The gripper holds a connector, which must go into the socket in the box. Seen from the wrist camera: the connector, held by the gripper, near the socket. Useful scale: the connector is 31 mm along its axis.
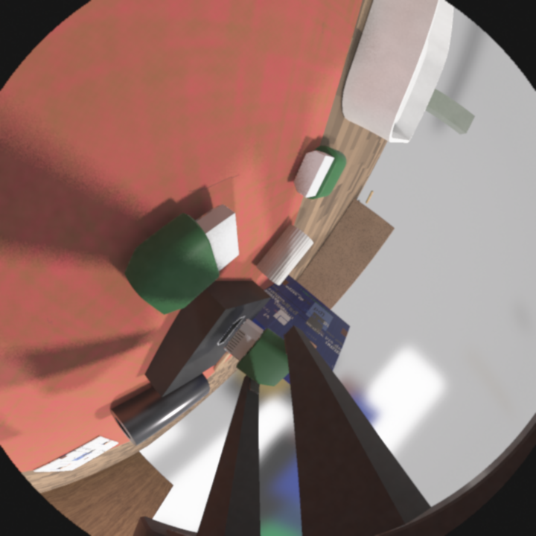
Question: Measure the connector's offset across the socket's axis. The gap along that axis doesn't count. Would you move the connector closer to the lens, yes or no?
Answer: No
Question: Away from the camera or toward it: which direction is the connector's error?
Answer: Toward the camera.
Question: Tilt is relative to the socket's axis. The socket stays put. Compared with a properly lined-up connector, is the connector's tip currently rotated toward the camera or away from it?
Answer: The tip is rotated 7.7° toward the camera.
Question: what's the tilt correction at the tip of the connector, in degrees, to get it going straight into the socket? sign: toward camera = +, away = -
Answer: -7.7°
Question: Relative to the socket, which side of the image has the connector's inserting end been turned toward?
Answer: Left
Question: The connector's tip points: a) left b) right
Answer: a
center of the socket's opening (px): [229, 331]
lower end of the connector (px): [234, 335]
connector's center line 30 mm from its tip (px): [284, 371]
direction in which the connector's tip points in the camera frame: [-0.80, -0.59, 0.11]
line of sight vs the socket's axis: 78.2 deg
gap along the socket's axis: 5 mm
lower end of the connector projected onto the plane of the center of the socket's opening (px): [227, 328]
